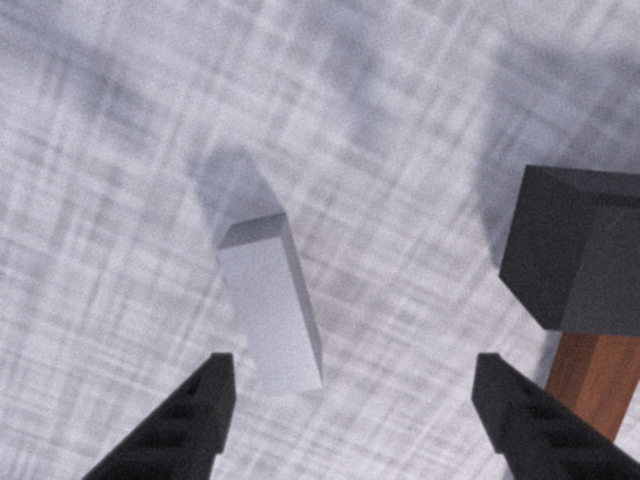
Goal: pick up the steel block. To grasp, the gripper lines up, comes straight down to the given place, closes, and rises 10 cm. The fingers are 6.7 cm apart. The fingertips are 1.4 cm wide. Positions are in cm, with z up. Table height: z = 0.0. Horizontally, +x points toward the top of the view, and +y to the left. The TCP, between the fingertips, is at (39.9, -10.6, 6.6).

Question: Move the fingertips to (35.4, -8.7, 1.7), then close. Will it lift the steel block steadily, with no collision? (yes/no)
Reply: no

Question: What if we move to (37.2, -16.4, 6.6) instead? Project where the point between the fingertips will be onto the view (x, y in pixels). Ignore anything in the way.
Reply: (542, 448)
